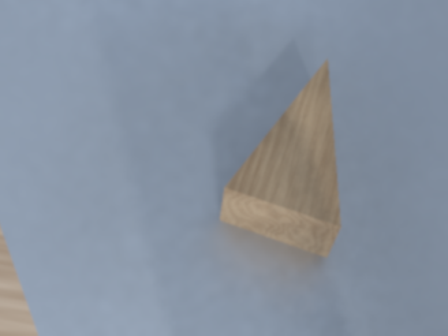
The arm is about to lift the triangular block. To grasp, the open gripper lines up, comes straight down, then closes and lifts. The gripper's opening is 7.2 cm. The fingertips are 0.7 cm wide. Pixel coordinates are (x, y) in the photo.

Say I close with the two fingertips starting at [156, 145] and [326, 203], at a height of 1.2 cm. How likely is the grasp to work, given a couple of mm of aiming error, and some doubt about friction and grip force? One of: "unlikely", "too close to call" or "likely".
unlikely
